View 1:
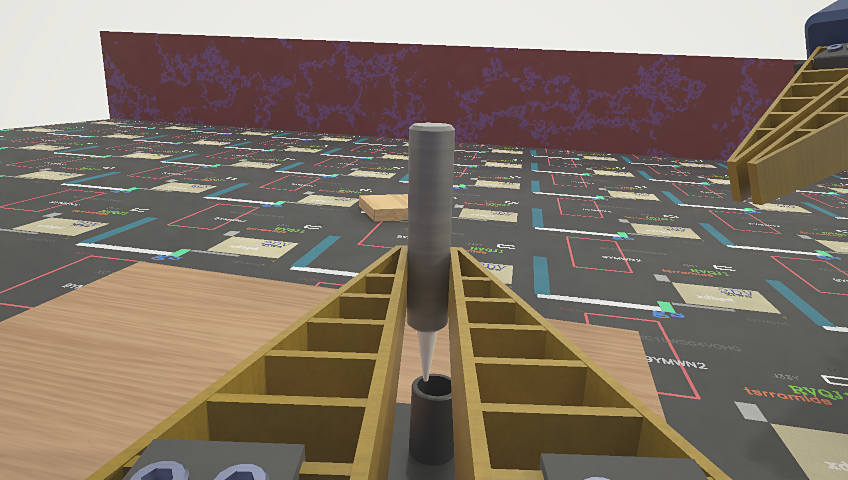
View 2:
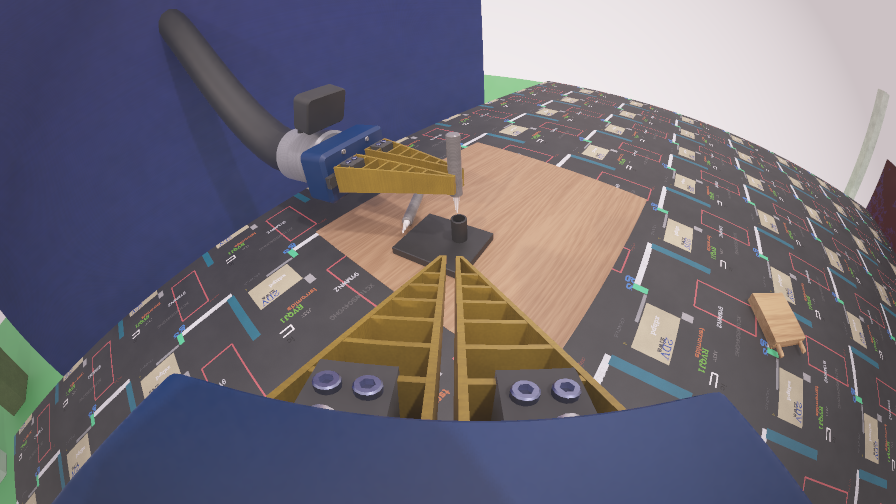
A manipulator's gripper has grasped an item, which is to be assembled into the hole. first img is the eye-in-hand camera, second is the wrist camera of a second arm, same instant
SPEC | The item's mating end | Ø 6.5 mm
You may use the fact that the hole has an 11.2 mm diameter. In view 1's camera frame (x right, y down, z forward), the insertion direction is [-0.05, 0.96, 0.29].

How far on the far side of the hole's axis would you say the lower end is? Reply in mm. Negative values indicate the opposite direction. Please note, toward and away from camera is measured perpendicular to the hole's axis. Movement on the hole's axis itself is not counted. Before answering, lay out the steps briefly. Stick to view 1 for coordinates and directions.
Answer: View 1: lower end at [425, 380], hole at [435, 385]
View 2: lower end at [457, 212], hole at [458, 218]
Let g be the gap along the axis, d the offset away from view 1's camera, and s the offset to the right in view 1
s ≈ -3.0 mm
In view 1 it looks 1.3 mm out along the axis: 0.85 g + 0.53 d + 0.01 s = 1.3
In view 2 it looks -1.1 mm across the axis (right is positive): 0.86 d - 0.51 s = -1.1
Solving: g = 3.5 mm, d = -3.1 mm
Answer: -3.1

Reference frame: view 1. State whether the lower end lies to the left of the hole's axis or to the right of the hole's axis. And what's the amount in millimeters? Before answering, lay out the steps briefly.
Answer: Lower end at [425, 380], hole at [435, 385]
Gap along the axis ≈ 3.5 mm
Pushed straight in, it lands at [425, 390]
Its miss has a component of 10.3 px left
Scale that way ≈ 3.39 px/mm
Offset = 10.3 / 3.39 = 3.0 mm
Answer: Left, 3.0 mm

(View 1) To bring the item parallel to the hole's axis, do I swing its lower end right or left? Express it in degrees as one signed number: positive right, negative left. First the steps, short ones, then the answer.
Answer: Lower end at [425, 380]
50 mm back along its center line: [429, 213]
If it were straight, that would be at [435, 213]
The difference has a component of 5.2 px left
At about 3.8 px/mm, that's 5.2 / 3.8 = 1.4 mm
Its tail end leans asin(1.4 / 50) = 2° that way, so its lower end points right
Answer: -2

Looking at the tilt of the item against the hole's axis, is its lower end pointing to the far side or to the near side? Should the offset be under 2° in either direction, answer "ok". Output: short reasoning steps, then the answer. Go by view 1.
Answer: If it were straight, the item would be seen about 59° from end-on
It's seen about 58° from end-on
Its tail end leans 59 - 58 = 1° to the near side, so its lower end points to the far side
Answer: ok
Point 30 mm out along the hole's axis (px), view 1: [441, 292]
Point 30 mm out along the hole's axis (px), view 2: [457, 188]
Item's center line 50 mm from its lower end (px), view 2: [454, 160]
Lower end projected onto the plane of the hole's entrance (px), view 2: [457, 215]
